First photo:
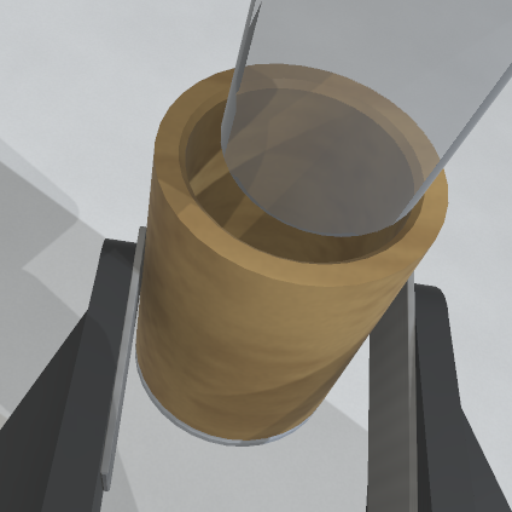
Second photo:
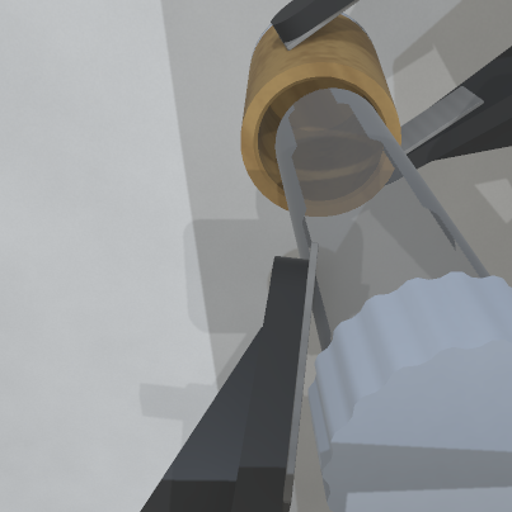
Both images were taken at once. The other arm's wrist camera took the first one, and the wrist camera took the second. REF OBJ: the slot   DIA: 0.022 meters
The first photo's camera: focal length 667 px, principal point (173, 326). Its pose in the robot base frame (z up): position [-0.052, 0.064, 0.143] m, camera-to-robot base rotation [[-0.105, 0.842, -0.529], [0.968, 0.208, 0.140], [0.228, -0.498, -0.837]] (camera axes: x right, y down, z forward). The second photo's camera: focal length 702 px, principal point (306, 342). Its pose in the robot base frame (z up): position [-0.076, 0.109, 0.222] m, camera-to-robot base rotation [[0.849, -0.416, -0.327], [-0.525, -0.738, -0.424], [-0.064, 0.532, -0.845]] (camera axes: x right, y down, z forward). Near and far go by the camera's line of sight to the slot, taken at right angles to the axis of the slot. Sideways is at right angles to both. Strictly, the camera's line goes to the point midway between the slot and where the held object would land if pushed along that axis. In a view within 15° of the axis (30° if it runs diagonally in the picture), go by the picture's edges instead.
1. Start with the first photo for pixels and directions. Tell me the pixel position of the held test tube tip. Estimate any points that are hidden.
(322, 152)
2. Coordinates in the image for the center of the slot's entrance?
(302, 162)
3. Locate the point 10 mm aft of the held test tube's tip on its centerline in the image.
(362, 66)
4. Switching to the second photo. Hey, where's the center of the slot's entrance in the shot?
(320, 145)
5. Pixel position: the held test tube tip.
(329, 142)
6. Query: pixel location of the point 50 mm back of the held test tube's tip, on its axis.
(393, 288)
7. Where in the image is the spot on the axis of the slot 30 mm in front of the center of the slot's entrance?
(329, 229)
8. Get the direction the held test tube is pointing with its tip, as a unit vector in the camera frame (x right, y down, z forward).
[-0.11, -0.55, 0.83]
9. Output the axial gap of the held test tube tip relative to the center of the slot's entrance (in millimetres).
3.5 mm
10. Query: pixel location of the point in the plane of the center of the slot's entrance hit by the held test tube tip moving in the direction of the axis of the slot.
(328, 135)
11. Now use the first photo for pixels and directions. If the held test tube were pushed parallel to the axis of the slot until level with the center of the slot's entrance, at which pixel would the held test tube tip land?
(311, 179)
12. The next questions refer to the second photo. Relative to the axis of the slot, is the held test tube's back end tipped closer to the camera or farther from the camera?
closer
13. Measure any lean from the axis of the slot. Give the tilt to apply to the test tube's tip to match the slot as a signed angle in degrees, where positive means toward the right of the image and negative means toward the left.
+6°
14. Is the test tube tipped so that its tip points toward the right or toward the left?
Its tip points toward the left.
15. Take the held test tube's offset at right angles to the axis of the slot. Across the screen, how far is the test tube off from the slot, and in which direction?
1.4 mm to the right
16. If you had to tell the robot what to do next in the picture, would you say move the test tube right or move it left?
I'd say move it left.
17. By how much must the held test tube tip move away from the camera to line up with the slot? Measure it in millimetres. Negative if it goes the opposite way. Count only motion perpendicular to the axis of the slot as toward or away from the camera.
1.6
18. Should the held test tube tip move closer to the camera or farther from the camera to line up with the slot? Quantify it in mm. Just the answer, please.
farther, 1.6 mm
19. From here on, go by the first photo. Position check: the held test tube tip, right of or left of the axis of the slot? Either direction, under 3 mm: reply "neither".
neither
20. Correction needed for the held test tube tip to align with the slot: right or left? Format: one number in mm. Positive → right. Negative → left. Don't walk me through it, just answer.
-1.3
